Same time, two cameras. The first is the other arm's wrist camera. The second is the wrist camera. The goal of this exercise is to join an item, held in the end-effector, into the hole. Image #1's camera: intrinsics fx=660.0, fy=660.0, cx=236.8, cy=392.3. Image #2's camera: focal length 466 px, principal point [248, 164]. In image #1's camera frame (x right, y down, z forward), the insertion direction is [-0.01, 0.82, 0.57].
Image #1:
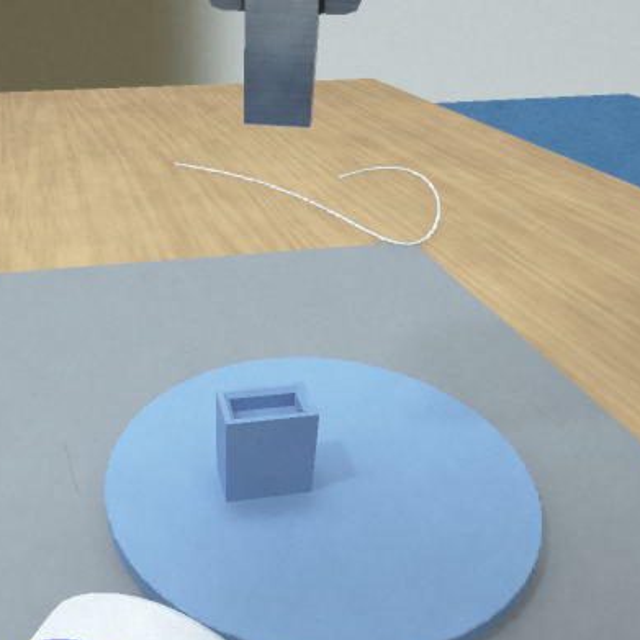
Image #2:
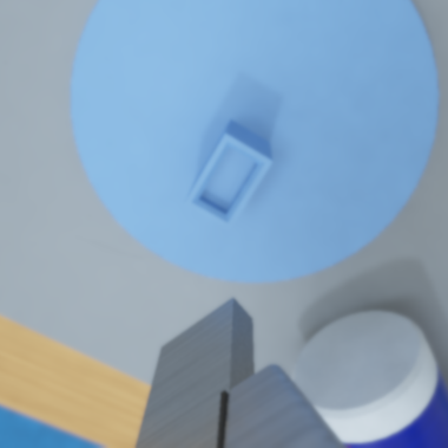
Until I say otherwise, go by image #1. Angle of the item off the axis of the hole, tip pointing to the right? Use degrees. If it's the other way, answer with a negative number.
0.4

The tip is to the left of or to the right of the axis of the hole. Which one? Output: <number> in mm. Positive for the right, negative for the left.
-0.3

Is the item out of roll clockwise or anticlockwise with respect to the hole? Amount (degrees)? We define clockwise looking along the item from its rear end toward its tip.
21.5° clockwise

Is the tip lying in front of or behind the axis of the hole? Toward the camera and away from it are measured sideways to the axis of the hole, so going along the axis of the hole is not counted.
in front

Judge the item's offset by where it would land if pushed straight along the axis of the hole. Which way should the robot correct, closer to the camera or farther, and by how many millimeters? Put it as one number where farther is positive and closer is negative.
+2.2 mm

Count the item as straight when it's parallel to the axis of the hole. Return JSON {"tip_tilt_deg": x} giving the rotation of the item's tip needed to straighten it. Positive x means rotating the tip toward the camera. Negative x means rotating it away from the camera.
{"tip_tilt_deg": 2.3}
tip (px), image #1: [278, 123]
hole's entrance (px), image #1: [266, 401]
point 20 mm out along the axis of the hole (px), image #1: [268, 348]
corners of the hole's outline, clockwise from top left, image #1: [229, 394], [295, 388], [304, 409], [235, 416]
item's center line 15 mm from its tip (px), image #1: [280, 56]
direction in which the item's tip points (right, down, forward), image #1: [0.00, 0.80, 0.60]
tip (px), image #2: [206, 331]
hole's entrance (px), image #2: [227, 182]
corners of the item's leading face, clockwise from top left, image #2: [161, 345], [233, 295], [253, 317], [181, 366]
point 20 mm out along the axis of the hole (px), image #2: [224, 201]
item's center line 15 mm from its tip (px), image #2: [198, 395]
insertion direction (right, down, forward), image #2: [0.01, -0.25, 0.97]
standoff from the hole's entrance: 86.3 mm
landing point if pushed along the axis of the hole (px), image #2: [231, 187]
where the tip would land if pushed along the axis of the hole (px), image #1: [265, 405]
